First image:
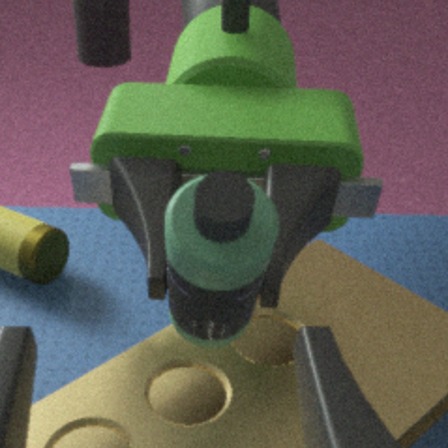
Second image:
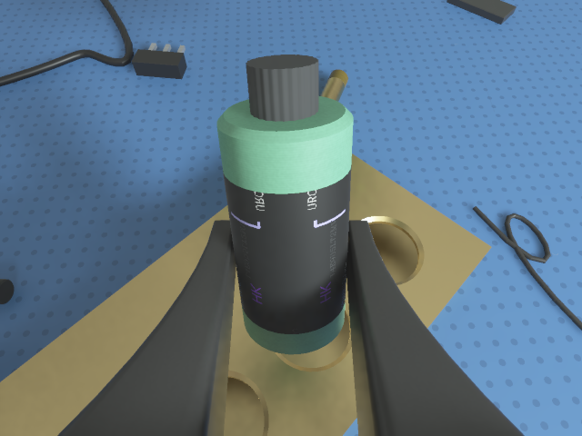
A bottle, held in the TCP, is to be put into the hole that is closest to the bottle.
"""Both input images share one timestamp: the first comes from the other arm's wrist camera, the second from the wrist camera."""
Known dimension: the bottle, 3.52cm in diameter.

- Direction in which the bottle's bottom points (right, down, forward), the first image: [0.02, 0.36, 0.93]
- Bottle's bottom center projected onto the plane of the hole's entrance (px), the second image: [293, 349]
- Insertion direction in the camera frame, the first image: [0.01, 0.72, 0.69]
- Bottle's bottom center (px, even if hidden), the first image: [210, 310]
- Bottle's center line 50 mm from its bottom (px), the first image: [217, 255]
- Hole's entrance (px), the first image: [187, 390]

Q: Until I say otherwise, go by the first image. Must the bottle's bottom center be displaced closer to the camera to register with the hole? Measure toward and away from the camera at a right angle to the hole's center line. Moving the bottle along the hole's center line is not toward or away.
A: Yes

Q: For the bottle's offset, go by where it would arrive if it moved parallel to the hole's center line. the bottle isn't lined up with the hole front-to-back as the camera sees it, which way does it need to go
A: forward, toward the camera
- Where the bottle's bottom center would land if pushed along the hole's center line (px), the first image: [206, 374]
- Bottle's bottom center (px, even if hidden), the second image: [294, 317]
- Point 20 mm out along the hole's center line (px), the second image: [313, 309]
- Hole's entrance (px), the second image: [310, 325]
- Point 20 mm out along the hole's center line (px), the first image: [188, 361]
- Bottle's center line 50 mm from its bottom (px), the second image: [288, 193]

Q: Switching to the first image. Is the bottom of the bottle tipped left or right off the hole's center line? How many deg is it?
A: Left, 1 deg

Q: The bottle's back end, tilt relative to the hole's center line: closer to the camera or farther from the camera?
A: Closer

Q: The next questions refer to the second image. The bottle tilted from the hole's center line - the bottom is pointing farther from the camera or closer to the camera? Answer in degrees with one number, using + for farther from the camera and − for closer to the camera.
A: -25

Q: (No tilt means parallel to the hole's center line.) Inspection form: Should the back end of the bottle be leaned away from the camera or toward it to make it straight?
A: The back end should be leaned 25° toward the camera.
